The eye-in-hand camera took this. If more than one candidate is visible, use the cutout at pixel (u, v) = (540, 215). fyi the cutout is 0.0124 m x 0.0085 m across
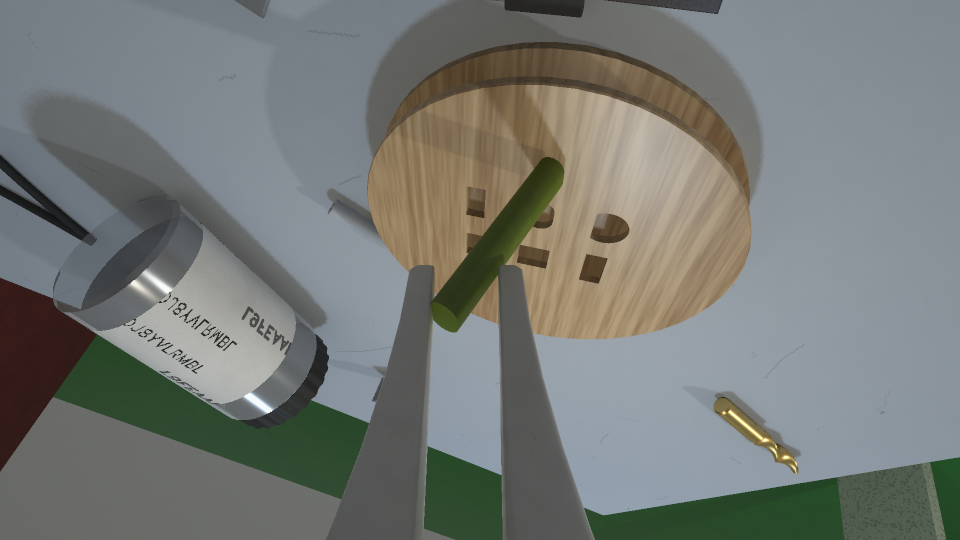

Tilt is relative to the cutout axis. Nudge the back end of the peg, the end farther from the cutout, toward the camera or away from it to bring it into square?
Toward the camera
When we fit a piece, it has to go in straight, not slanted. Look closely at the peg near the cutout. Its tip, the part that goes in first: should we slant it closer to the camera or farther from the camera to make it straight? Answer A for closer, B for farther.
B
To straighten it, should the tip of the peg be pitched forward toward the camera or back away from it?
The tip should be pitched back away from the camera.
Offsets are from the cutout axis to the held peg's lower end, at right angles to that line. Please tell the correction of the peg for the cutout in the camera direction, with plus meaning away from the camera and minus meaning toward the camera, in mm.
+20.0 mm
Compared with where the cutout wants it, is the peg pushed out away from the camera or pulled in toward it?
Pulled in
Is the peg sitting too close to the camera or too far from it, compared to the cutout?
Too close
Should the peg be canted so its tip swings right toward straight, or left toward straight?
Left
